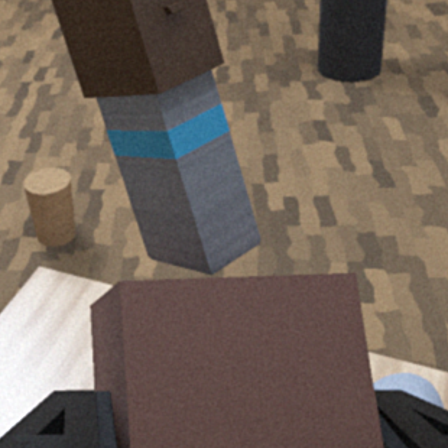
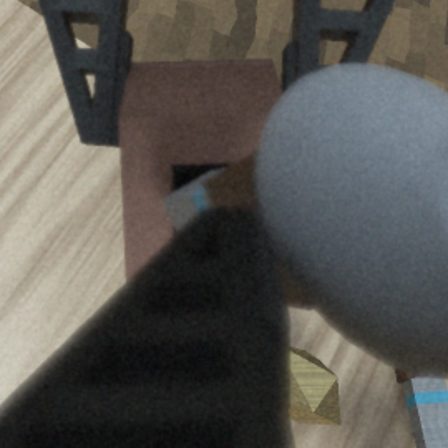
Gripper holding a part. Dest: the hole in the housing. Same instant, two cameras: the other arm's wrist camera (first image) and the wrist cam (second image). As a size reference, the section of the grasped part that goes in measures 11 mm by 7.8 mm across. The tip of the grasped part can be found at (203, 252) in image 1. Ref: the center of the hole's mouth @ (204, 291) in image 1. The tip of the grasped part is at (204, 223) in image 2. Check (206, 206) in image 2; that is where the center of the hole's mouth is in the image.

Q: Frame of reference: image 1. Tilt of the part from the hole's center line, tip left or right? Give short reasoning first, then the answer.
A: Tip at (203, 252)
20 mm back along its center line: (153, 89)
If it were straight, that would be at (187, 90)
The difference has a component of 32.3 px left
At about 8.72 px/mm, that's 32.3 / 8.72 = 3.7 mm
Its back end leans asin(3.7 / 20) = 11° that way, so its tip points right
Answer: right
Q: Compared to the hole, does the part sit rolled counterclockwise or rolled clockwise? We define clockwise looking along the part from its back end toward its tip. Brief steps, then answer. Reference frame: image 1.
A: Across its tip, its midline runs from (180, 267) to (226, 238)
Matched to the hole, that would run from (174, 264) to (233, 240)
So it's rolled about 23° counterclockwise
Answer: counterclockwise
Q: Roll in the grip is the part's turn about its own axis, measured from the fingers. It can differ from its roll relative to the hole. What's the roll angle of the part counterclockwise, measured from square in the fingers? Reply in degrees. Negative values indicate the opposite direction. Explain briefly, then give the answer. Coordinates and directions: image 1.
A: Across its tip, its midline runs from (180, 267) to (226, 238)
Square in the fingers, that would run from (173, 263) to (234, 241)
So it's rolled about 27° counterclockwise
Answer: 27
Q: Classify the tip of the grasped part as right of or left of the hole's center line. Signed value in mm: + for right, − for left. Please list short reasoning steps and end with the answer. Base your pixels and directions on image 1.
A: Tip at (203, 252), hole at (204, 291)
Gap along the axis ≈ 4.4 mm
Pushed straight in, it lands at (207, 291)
Its miss has a component of 3.4 px right
Scale that way ≈ 8.98 px/mm
Offset = 3.4 / 8.98 = 0.4 mm
Answer: 0.4
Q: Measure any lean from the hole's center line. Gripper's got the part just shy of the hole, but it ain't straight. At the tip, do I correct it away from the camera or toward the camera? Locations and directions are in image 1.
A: Toward
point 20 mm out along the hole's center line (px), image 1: (187, 123)
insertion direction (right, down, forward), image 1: [0.04, 0.96, -0.29]
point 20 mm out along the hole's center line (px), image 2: (210, 288)
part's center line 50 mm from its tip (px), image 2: (403, 214)
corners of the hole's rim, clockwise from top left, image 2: (171, 164), (239, 162), (241, 247), (173, 248)
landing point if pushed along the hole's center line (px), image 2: (203, 207)
